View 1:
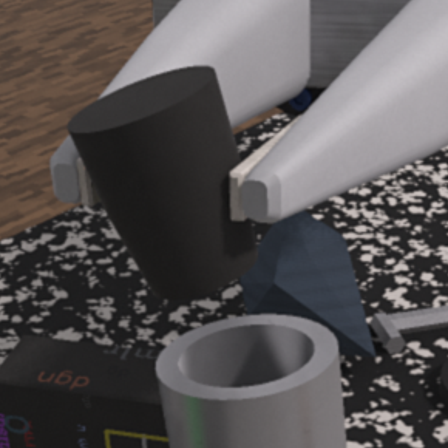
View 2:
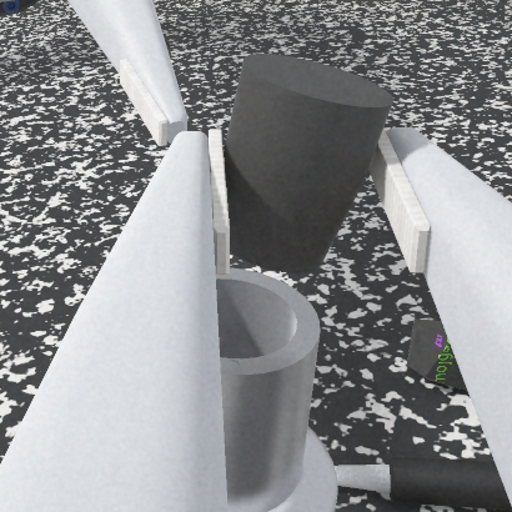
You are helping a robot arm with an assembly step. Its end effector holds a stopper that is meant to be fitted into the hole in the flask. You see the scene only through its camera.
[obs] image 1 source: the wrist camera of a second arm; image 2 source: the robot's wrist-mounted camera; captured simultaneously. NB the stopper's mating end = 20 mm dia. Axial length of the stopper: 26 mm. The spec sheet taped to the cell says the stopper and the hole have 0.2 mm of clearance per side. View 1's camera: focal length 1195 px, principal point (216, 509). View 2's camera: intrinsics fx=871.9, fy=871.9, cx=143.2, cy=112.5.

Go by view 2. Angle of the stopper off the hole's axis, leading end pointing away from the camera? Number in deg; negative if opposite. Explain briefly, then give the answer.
If it were straight, the stopper would be seen about 60° from end-on
It's seen about 66° from end-on
Its back end leans 66 - 60 = 6° further from the camera, so its leading end points nearer to the camera
Answer: -6
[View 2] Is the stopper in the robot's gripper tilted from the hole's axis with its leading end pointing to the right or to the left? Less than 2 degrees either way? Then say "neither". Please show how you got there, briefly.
Leading end at (268, 244)
20 mm back along its center line: (305, 119)
If it were straight, that would be at (281, 119)
The difference has a component of 25.1 px to the right
At about 7.26 px/mm, that's 25.1 / 7.26 = 3.5 mm
Its back end leans asin(3.5 / 20) = 10° that way, so its leading end points to the left
Answer: Left
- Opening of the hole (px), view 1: (246, 354)
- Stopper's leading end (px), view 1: (204, 271)
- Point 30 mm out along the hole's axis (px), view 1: (219, 156)
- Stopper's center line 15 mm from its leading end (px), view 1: (168, 175)
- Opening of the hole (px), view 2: (229, 315)
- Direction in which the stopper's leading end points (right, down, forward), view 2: [-0.22, 0.93, 0.31]
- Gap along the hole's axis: 13.0 mm
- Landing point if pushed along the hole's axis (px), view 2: (261, 317)
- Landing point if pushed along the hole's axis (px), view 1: (216, 352)
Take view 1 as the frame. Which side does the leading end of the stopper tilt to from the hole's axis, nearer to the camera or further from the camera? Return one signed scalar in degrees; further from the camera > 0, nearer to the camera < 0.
-1
